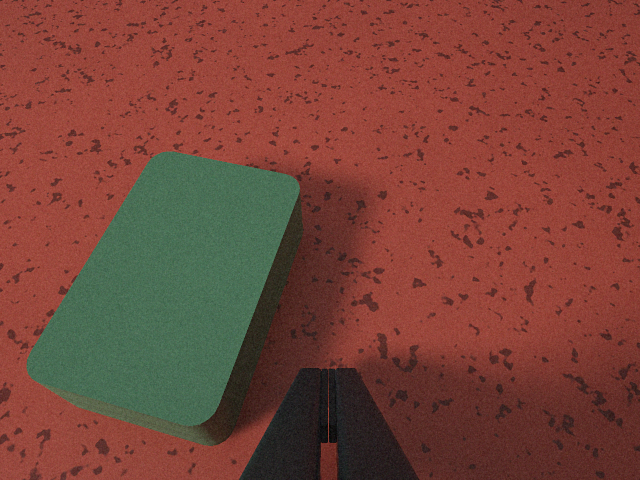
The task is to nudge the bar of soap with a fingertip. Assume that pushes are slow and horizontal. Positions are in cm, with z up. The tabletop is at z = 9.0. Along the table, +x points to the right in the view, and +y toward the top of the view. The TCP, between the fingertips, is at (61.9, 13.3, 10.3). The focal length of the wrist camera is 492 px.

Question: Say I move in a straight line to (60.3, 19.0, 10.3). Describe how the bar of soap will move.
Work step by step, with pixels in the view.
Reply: The push goes from (328, 376) to (283, 218).
In the view, it goes mostly up.
The center of mass is at (187, 284).
The push's line passes right of the center of mass.
Pushing up, right of the center of mass, turns it counterclockwise.
Answer: It slides, and turns counterclockwise by about 15° (seen from above).

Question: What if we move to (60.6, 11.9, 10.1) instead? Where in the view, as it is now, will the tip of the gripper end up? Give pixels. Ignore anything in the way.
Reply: (284, 429)

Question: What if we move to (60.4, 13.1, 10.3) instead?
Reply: (276, 382)

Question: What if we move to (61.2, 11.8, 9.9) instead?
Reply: (304, 434)
